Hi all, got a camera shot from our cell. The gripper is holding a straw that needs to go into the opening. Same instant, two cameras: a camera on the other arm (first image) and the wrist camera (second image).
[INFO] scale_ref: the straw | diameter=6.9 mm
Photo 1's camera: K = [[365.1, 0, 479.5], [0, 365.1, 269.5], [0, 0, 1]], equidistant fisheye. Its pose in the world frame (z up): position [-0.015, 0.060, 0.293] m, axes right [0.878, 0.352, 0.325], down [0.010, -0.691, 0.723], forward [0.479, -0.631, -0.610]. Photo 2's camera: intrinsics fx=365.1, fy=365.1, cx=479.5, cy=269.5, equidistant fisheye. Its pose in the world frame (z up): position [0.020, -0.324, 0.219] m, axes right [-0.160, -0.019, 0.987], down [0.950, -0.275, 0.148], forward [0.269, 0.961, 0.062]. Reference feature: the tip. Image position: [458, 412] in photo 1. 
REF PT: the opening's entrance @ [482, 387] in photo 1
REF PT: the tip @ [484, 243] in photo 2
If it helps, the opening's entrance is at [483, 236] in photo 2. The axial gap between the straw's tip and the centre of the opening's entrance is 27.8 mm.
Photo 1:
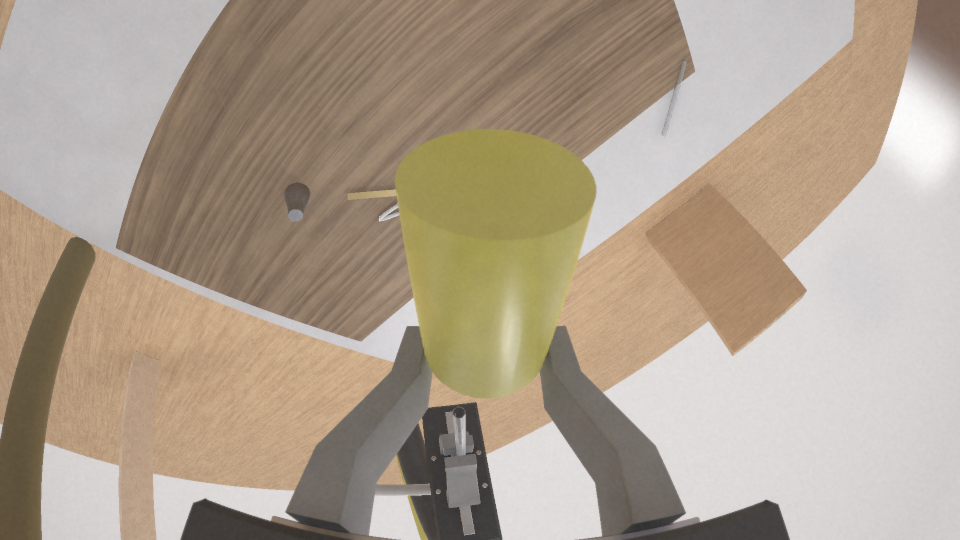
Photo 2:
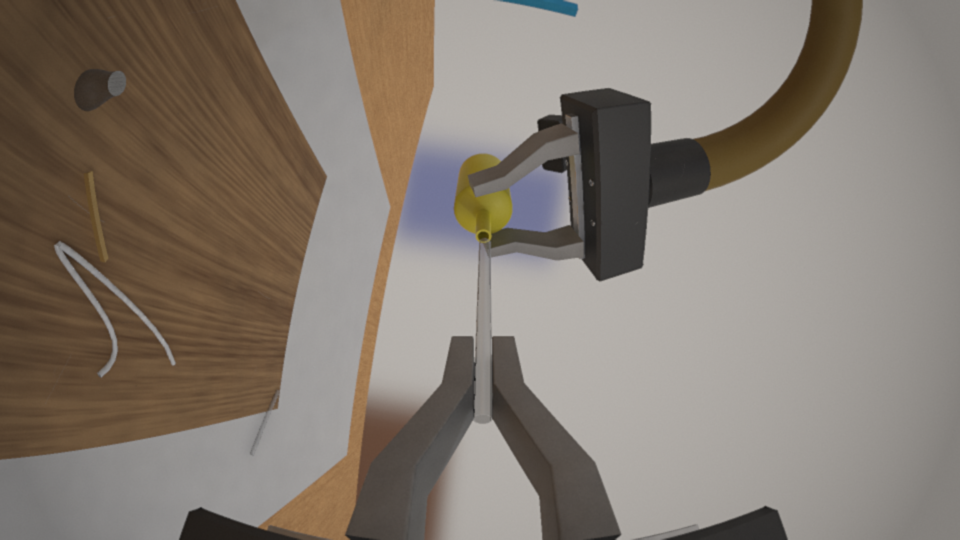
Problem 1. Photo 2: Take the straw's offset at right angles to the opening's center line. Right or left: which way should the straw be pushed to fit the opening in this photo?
It should be pushed to the left.
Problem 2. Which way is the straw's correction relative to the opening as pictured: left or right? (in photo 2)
Left
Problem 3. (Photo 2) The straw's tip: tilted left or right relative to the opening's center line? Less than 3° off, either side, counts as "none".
none
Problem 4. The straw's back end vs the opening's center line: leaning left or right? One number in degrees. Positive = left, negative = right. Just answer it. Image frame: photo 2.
1
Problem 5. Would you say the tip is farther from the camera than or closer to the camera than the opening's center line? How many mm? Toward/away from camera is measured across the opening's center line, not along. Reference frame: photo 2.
12 mm closer
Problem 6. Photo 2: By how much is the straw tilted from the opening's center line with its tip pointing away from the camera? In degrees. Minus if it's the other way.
0
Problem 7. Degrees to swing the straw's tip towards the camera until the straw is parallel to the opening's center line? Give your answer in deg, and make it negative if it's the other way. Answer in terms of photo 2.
0
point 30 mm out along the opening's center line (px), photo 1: [480, 409]
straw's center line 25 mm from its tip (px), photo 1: [459, 426]
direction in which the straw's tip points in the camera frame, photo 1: [0.03, -0.67, -0.74]
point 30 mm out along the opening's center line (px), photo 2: [483, 261]
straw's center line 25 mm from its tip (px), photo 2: [484, 267]
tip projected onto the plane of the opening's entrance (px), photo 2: [484, 221]
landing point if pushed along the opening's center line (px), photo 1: [457, 391]
